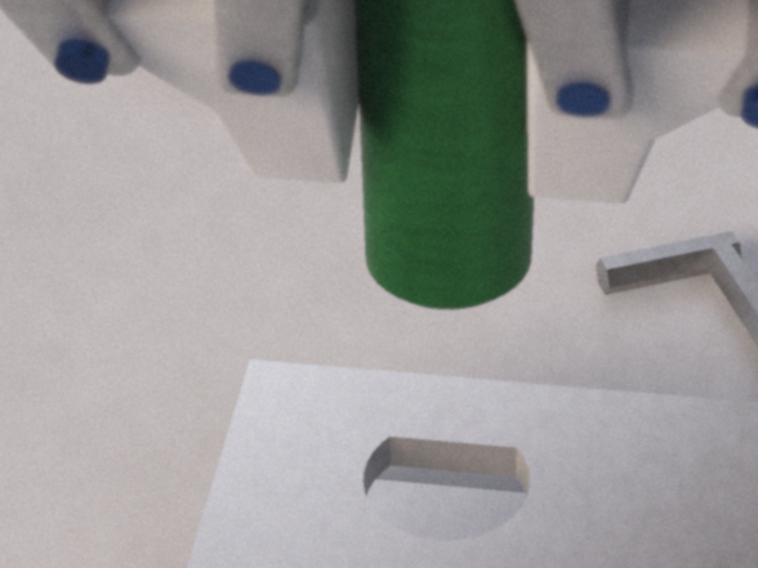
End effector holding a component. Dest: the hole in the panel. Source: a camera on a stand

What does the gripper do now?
It's lined up and straight, so push it straight in.
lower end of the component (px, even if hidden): (448, 263)
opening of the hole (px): (446, 478)
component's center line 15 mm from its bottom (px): (448, 144)
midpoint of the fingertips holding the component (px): (449, 98)
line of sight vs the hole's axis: 44°
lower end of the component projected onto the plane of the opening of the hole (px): (448, 483)
